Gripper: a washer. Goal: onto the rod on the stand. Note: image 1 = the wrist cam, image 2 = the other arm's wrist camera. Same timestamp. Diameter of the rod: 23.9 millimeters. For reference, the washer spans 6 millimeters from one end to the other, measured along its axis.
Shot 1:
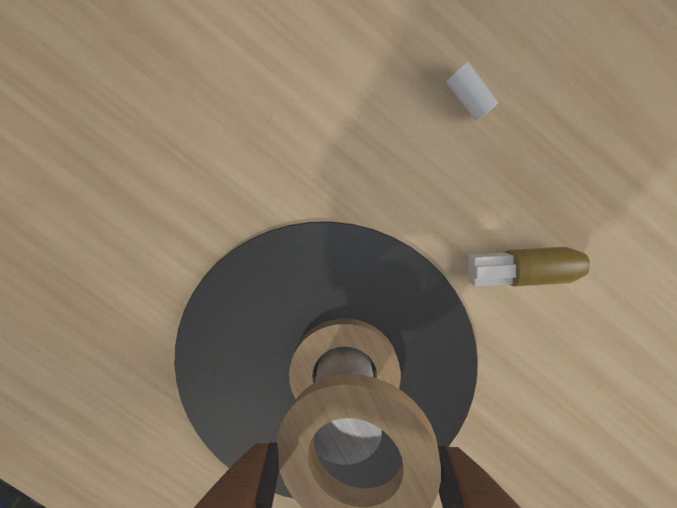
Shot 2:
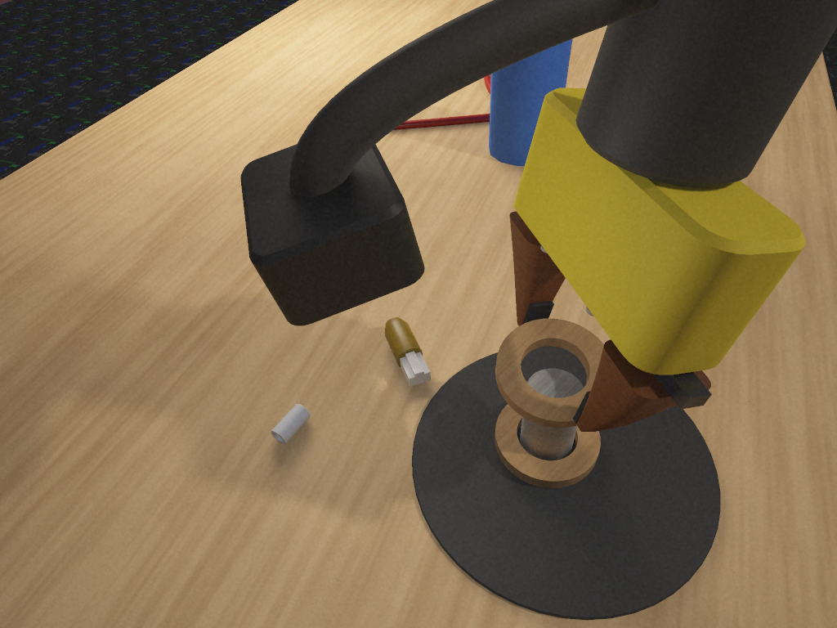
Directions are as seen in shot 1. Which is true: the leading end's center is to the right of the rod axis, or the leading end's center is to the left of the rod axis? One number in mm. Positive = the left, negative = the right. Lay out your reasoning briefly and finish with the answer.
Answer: Leading end at x=357, y=447, rod at x=344, y=432
Gap along the axis ≈ 6.1 mm
Pushed straight on, it lands at x=356, y=432
Its miss has a component of 12.1 px to the right
Scale that way ≈ 3.1 px/mm
Offset = 12.1 / 3.1 = 3.9 mm
Answer: -3.9

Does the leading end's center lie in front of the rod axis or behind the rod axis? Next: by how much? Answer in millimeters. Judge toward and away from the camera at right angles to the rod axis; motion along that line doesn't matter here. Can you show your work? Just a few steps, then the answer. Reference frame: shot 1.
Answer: Shot 1: leading end at x=357, y=447, rod at x=344, y=432
Shot 2: leading end at x=552, y=374, rod at x=555, y=390
Let g be the gap along the axis, d the offset away from shot 1's camera, and s the offset to the right in shot 1
s ≈ 3.9 mm
In shot 1 it looks 3.9 mm out along the axis: 0.63 g + 0.78 d - 0.02 s = 3.9
In shot 2 it looks -2.2 mm across the axis (right is positive): 0.81 d - 0.59 s = -2.2
Solving: g = 6.2 mm, d = 0.1 mm
Answer: 0.1 mm behind

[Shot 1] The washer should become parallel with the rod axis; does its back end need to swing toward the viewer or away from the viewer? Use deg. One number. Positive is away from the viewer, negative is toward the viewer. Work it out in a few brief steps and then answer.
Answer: Leading end at x=357, y=447
10 mm back along its center line: x=352, y=473
If it were straight, that would be at x=359, y=475
The difference has a component of 1.5 px toward the viewer
At about 3.18 px/mm, that's 1.5 / 3.18 = 0.5 mm
Its back end leans asin(0.5 / 10) = 3° that way, so its leading end points away from the viewer
Answer: 3

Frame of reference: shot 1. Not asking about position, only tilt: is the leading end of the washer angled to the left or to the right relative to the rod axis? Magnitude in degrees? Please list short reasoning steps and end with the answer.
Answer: Leading end at x=357, y=447
10 mm back along its center line: x=352, y=473
If it were straight, that would be at x=359, y=475
The difference has a component of 6.5 px to the left
At about 3.67 px/mm, that's 6.5 / 3.67 = 1.8 mm
Its back end leans asin(1.8 / 10) = 10° that way, so its leading end points to the right
Answer: 10 deg right

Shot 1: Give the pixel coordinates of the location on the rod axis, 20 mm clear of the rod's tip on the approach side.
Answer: x=344, y=487

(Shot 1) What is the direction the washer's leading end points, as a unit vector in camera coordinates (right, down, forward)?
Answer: [0.20, -0.13, 0.97]

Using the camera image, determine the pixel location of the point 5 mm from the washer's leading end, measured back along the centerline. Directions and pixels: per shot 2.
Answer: x=554, y=368

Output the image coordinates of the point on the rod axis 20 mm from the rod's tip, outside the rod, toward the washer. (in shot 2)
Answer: x=561, y=359

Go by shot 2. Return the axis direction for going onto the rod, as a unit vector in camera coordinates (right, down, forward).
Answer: [0.06, 0.70, 0.71]

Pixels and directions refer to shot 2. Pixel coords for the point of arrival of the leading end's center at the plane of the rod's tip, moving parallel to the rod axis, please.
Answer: x=551, y=383

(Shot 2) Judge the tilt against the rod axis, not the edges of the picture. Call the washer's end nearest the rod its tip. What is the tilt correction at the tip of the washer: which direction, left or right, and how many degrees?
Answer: Right, 4°

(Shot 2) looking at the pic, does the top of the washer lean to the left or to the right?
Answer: right

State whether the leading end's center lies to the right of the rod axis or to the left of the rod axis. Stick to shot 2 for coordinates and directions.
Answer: left

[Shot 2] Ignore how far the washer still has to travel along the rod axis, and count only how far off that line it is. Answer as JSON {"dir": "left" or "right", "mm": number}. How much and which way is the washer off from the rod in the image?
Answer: {"dir": "left", "mm": 2.2}
